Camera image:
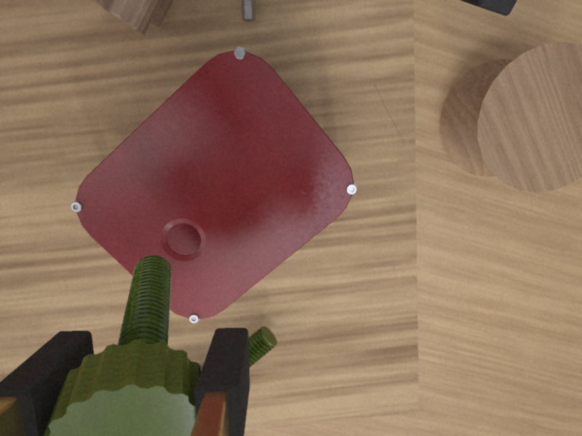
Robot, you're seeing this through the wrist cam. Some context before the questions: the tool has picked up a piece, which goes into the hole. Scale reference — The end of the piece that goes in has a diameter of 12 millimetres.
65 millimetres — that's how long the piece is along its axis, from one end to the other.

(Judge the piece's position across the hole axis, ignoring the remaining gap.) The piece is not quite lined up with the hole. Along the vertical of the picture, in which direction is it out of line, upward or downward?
Downward
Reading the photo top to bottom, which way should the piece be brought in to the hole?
Toward the top
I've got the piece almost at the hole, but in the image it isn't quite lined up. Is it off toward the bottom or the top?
bottom
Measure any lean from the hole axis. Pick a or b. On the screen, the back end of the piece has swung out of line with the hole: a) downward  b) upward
a
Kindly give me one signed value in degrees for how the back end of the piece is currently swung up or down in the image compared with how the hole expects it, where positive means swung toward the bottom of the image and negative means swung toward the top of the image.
+8°
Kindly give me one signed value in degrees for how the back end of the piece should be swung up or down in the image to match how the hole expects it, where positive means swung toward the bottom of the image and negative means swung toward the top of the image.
-8°
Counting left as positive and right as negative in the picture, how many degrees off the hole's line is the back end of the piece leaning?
-13°
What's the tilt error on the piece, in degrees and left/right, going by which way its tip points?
13° left
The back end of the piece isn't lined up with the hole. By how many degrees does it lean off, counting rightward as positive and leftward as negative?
+13°
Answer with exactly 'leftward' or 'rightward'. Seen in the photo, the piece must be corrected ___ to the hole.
rightward
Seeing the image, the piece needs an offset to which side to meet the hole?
The right
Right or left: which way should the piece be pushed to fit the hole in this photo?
It should be pushed to the right.
